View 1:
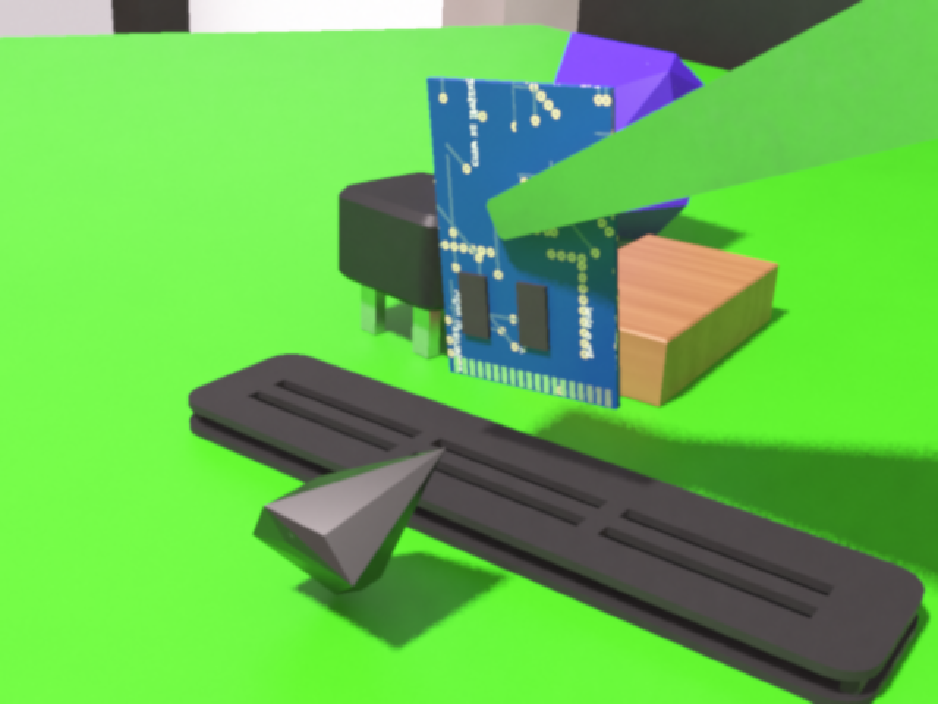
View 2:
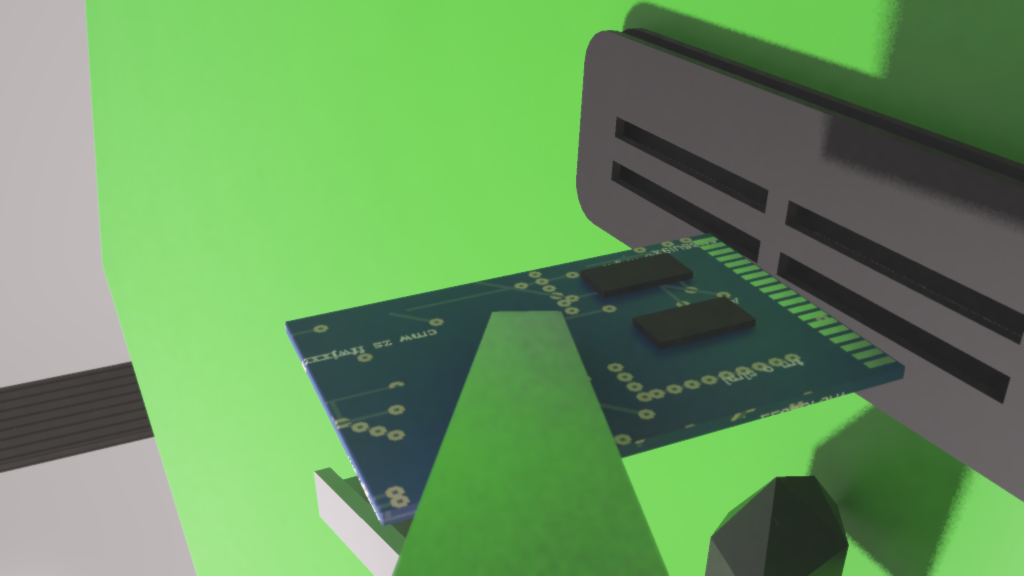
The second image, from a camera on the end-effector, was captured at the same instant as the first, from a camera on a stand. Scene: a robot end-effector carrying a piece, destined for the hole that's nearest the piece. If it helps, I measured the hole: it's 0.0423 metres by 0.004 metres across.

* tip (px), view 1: (531, 389)
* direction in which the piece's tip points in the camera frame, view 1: [0.06, 0.92, 0.38]
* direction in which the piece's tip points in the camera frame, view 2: [0.92, -0.20, 0.34]
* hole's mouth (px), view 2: (892, 264)
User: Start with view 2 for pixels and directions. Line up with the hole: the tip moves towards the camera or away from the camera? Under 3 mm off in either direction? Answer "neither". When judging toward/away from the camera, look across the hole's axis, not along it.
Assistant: neither
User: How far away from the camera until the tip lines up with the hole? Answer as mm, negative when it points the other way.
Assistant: +2
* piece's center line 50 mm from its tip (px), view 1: (519, 143)
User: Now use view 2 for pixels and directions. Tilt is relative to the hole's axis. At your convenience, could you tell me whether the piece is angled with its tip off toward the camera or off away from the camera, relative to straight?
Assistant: Toward
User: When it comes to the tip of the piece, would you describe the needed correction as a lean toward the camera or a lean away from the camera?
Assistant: Away
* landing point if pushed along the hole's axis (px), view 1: (525, 475)
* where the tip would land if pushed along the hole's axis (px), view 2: (905, 270)
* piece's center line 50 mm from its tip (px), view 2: (424, 386)
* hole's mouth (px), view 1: (515, 471)
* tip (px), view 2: (796, 296)
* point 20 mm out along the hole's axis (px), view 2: (781, 290)
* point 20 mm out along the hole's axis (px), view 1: (521, 384)
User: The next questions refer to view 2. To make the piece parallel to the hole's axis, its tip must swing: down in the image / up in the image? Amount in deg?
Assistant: down, 0.1°
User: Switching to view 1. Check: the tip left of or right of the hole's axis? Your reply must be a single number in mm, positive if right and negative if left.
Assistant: +2
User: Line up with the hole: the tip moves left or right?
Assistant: left
